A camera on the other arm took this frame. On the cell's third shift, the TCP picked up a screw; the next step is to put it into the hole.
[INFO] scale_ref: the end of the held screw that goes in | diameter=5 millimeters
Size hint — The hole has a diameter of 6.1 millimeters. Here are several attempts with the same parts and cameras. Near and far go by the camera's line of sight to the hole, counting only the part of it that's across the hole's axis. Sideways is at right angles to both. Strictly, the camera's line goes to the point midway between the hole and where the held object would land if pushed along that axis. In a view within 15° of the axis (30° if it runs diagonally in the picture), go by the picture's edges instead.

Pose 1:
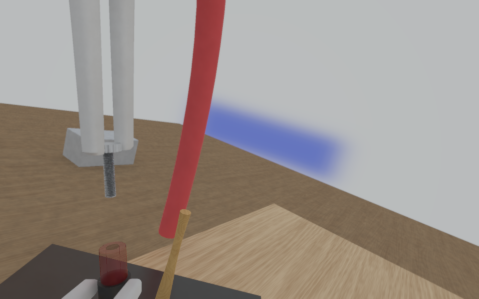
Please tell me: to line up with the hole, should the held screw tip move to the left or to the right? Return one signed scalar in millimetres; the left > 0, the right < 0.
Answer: 0
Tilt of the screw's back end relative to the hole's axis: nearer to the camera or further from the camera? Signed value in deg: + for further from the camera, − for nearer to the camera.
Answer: 0
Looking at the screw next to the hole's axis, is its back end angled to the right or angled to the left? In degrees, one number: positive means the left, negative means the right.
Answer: 0
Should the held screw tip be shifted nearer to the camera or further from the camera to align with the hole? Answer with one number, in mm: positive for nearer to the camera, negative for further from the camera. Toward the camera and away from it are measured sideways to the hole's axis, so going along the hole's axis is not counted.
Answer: +1
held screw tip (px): (110, 196)
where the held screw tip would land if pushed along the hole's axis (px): (113, 245)

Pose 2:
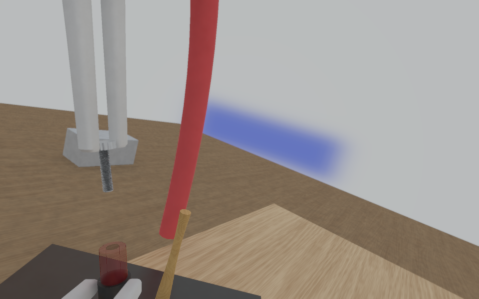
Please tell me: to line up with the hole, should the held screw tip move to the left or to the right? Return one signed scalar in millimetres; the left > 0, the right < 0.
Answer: 0
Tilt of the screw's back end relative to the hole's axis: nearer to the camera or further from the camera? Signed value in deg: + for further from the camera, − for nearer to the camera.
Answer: -1
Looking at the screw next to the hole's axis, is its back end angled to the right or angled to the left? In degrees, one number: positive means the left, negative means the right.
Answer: +3
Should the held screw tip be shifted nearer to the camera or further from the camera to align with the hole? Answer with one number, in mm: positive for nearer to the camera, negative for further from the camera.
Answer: +12
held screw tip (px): (108, 190)
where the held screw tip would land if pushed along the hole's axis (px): (111, 237)

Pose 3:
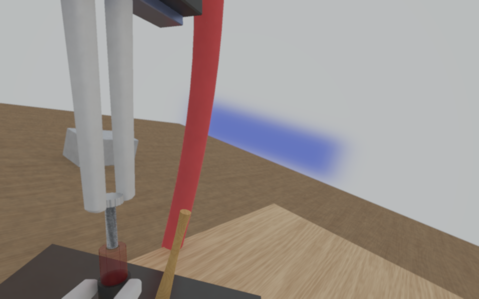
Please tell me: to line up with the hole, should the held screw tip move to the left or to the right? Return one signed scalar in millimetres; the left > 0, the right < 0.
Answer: 0
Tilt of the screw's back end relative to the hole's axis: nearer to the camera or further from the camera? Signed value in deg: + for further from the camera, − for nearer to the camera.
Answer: 0
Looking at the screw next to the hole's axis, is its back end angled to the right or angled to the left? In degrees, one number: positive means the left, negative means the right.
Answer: 0
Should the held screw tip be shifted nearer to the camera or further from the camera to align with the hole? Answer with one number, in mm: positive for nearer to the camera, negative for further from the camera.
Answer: 0
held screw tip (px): (112, 246)
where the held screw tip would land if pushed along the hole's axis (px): (112, 247)

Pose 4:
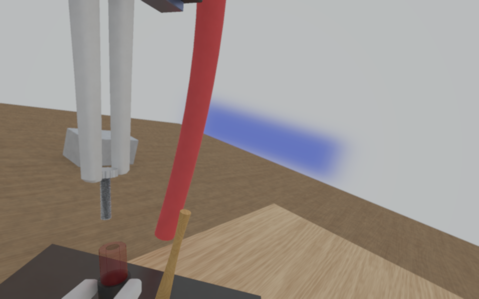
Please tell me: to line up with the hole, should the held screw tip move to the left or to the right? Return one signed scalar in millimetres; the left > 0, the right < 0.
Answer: -2
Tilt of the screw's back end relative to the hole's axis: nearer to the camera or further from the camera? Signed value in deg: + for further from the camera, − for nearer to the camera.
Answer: +2
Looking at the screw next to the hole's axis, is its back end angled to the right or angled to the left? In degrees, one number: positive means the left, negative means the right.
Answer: -2
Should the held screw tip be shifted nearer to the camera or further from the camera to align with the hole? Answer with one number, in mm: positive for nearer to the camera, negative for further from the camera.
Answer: +10
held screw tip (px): (106, 218)
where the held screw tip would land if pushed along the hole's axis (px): (107, 239)

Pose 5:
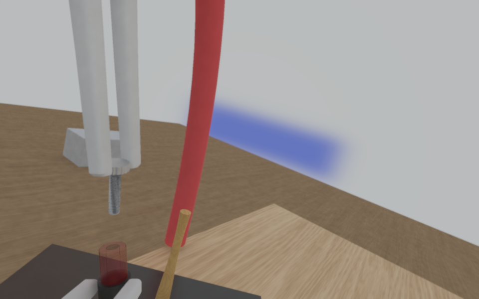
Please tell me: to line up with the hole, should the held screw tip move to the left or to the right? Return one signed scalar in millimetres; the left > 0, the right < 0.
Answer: +1
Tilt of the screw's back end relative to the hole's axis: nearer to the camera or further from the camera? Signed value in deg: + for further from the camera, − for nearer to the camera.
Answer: -11
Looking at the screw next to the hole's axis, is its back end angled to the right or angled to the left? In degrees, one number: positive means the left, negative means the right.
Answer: -4
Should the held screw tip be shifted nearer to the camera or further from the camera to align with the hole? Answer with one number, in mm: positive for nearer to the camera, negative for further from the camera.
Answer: -1
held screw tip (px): (113, 212)
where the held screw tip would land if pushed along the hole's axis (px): (116, 247)

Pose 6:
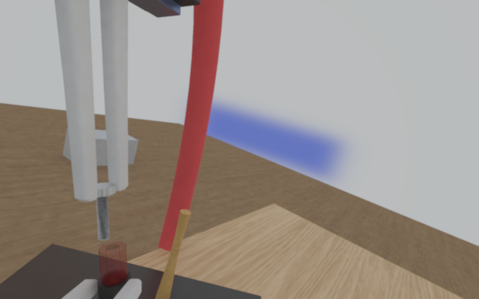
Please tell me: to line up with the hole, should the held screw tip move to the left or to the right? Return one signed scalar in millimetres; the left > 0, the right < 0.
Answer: -3
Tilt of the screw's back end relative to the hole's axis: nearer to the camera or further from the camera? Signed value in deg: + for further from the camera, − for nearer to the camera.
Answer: 0
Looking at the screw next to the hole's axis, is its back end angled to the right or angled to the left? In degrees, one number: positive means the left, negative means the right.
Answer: -1
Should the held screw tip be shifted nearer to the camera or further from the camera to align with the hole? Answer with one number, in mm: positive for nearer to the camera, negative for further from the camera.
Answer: -2
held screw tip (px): (103, 238)
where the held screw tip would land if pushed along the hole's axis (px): (104, 250)

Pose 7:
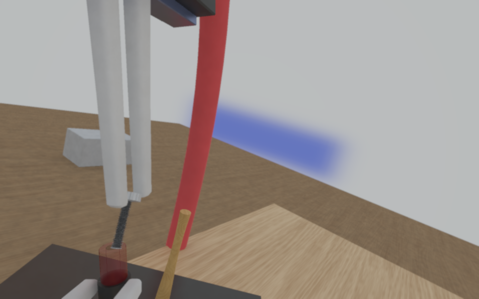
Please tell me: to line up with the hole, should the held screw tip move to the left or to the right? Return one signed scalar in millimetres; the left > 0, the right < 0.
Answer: +1
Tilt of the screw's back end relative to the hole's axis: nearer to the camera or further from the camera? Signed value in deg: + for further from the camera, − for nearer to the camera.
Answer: +22
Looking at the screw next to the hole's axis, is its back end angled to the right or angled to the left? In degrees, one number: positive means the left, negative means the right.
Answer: -16
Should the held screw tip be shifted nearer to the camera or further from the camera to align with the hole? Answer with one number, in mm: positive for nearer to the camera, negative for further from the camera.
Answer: -9
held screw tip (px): (116, 248)
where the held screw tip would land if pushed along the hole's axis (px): (116, 255)

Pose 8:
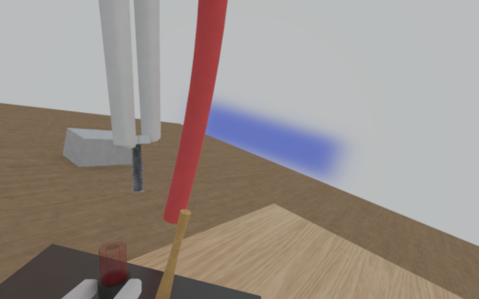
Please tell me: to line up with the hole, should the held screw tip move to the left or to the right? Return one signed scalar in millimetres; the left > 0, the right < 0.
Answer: +12
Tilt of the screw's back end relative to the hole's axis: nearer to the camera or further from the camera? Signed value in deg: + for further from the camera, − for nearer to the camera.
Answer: +5
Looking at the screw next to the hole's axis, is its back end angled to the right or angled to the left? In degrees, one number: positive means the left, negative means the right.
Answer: -1
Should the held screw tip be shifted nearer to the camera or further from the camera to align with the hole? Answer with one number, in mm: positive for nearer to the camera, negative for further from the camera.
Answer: -10
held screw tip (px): (138, 191)
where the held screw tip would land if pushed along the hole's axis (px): (140, 252)
